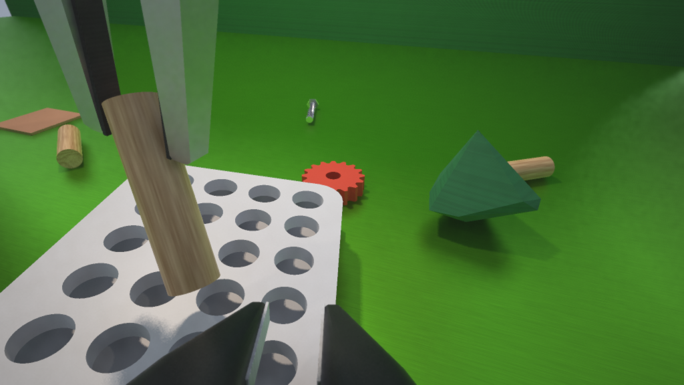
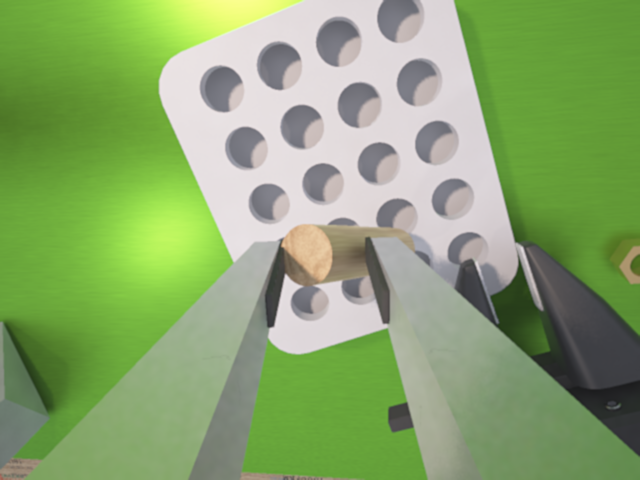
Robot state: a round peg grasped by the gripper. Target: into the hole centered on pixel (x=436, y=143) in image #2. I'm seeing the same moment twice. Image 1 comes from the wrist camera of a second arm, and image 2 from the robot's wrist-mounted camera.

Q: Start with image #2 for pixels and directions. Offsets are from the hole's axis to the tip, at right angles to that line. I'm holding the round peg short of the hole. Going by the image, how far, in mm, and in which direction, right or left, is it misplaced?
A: 17.2 mm, left
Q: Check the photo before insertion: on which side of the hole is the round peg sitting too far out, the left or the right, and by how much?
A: The left, 17.2 mm
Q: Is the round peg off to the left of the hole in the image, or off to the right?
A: It's off to the left.
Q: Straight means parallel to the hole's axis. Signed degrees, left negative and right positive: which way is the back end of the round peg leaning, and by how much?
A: -30°
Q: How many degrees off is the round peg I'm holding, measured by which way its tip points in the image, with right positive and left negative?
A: 30°
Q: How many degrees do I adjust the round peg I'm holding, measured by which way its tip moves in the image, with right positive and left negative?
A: -30°
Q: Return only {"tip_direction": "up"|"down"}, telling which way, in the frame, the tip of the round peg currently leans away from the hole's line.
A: {"tip_direction": "down"}
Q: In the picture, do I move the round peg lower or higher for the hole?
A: Move it higher in the picture.
